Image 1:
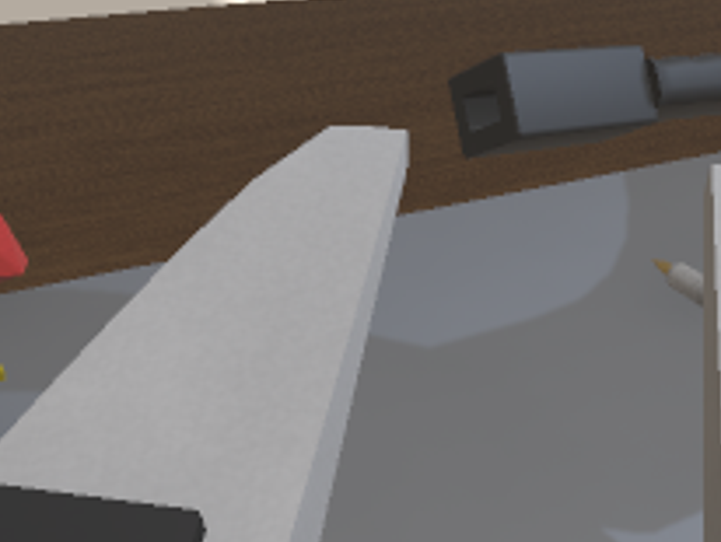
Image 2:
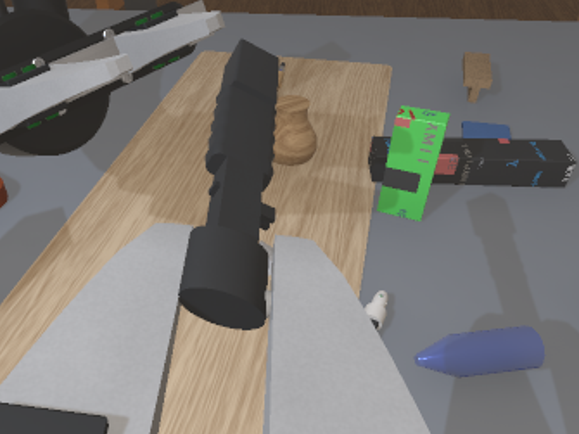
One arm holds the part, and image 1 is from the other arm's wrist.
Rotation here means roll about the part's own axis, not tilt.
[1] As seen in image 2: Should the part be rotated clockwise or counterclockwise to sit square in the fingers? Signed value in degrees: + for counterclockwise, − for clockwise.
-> +23.9
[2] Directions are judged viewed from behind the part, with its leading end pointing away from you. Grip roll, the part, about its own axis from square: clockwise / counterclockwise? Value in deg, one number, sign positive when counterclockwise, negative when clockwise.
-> -23.9
